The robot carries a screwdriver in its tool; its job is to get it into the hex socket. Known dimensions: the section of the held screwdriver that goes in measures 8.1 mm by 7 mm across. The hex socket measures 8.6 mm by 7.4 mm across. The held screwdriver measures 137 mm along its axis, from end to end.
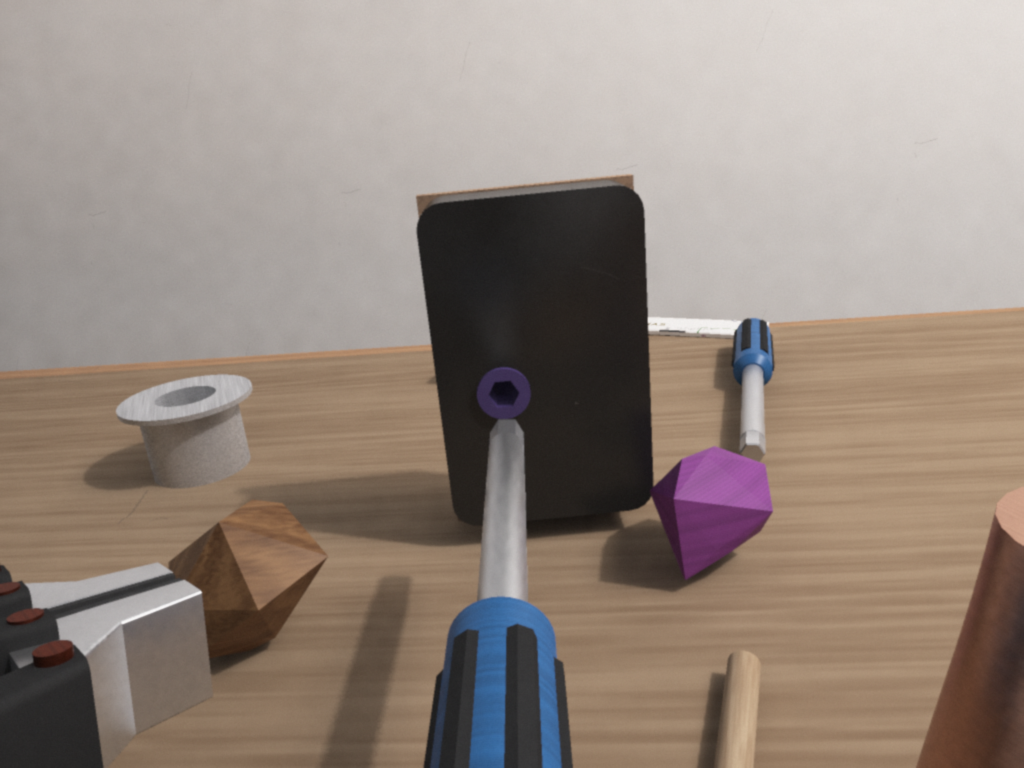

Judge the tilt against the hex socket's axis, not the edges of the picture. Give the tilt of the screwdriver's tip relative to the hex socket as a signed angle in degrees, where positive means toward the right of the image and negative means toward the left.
+2°
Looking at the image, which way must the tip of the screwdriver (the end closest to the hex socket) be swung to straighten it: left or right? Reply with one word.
left
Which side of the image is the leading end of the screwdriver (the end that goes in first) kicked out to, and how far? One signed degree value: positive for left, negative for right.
-2°
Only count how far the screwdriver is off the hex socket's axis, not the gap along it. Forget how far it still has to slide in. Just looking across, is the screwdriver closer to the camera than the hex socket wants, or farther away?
farther away
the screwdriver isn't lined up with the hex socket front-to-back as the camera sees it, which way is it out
back, away from the camera
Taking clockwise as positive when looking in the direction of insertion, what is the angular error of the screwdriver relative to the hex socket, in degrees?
5°
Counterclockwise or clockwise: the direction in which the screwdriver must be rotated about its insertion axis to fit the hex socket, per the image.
counterclockwise
